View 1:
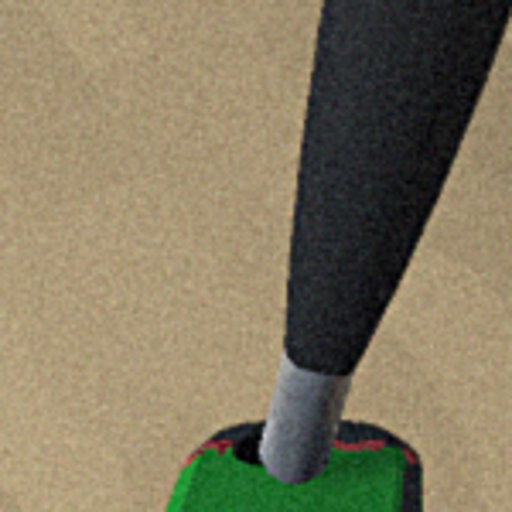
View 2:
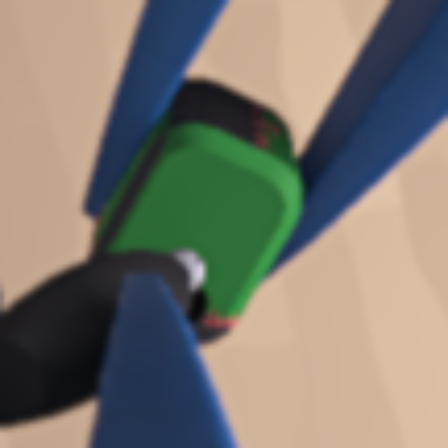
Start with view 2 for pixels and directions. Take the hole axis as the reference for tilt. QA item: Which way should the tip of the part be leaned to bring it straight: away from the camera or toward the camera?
The tip should be leaned 22° toward the camera.

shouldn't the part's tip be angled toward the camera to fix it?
yes

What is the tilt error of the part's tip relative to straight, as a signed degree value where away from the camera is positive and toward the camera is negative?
+22°

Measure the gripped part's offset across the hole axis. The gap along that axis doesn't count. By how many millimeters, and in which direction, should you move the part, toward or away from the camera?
4.9 mm away from the camera

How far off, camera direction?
4.9 mm too close to the camera.

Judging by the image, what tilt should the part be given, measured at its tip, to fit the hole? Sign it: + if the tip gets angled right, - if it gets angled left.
-7°

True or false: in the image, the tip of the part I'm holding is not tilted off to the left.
True

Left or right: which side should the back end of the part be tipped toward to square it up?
Right
